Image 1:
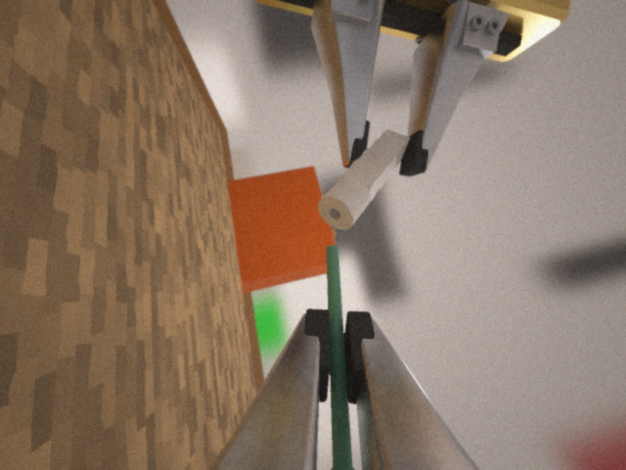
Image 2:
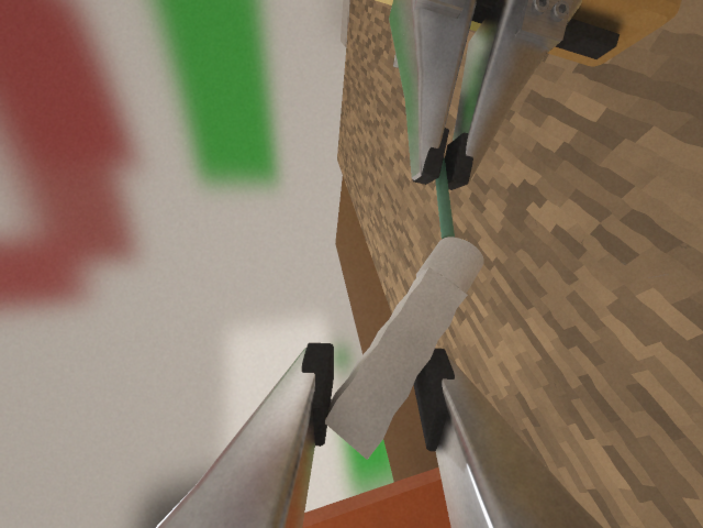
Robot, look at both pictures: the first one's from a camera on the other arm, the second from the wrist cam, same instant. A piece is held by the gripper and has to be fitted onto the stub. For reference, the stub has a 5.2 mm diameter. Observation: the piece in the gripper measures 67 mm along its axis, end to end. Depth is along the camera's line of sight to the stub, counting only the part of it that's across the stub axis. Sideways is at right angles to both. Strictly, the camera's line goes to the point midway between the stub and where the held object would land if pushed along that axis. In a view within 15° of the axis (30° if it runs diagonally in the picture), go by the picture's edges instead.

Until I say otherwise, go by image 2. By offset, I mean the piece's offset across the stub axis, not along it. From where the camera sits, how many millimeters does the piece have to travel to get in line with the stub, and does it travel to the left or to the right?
3.5 mm, to the left

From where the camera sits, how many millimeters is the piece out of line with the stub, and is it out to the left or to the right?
3.5 mm, to the right

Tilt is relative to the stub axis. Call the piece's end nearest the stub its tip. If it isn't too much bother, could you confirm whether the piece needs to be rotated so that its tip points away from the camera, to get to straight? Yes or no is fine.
No

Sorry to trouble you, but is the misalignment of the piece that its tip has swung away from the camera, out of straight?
Yes

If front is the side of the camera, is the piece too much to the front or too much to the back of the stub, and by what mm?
Too much to the front, 7.5 mm.

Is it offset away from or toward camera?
Toward

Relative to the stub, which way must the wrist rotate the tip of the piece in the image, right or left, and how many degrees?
Left, 31 degrees

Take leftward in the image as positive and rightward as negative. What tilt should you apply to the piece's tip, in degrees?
31°
